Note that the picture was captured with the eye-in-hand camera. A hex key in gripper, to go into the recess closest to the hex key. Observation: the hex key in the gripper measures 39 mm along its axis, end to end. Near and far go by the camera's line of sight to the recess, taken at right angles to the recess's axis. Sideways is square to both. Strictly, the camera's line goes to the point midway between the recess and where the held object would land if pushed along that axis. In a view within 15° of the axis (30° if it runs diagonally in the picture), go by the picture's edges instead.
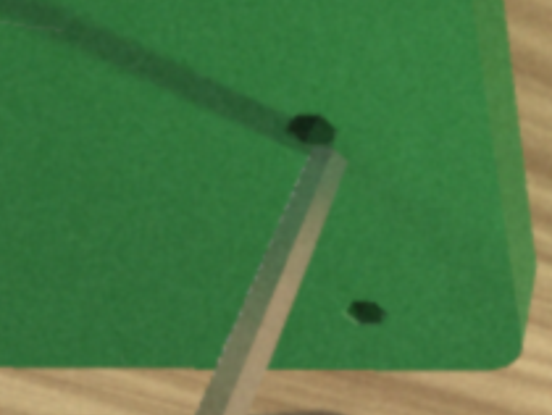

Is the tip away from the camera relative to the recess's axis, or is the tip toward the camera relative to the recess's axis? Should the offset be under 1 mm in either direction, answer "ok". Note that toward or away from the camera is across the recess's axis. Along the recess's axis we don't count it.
away
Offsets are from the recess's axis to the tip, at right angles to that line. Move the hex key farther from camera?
No
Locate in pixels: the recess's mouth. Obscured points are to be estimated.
(312, 131)
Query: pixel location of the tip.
(327, 159)
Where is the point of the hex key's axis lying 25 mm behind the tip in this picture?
(231, 391)
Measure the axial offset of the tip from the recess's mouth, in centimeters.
0.11 cm
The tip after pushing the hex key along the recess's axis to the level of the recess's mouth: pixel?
(331, 151)
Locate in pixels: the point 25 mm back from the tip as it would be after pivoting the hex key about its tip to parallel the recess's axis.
(230, 390)
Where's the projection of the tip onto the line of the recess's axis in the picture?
(308, 139)
